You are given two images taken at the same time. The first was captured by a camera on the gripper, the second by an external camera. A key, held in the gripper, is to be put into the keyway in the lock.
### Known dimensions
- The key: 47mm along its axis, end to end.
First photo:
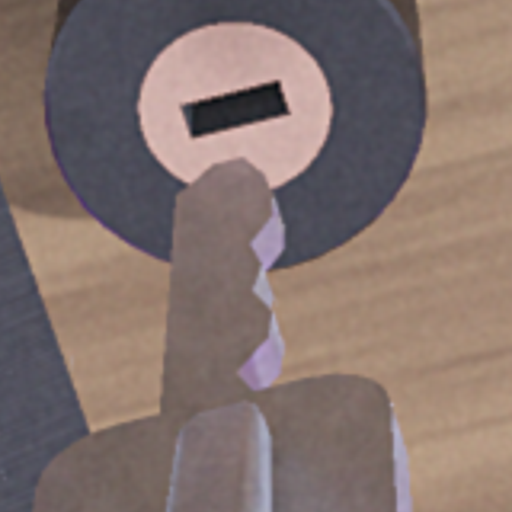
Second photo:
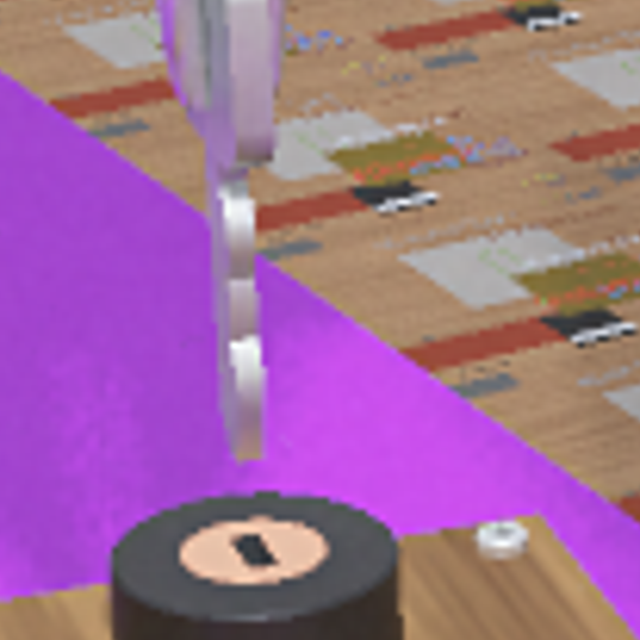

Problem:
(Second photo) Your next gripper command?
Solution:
It's lined up and straight, so push it straight in.
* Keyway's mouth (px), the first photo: (235, 109)
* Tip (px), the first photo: (232, 176)
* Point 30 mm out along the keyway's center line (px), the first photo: (225, 352)
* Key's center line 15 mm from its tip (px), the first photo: (228, 299)
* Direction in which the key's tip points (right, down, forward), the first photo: [0.00, -0.38, 0.93]
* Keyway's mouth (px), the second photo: (253, 551)
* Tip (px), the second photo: (246, 456)
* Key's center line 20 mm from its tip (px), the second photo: (233, 236)
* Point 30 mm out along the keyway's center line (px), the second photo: (234, 225)
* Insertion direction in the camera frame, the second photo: [0.01, 0.88, 0.48]
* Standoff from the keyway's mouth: 9.0 mm
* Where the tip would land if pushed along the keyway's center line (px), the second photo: (252, 551)
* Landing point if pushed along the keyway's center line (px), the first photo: (235, 110)
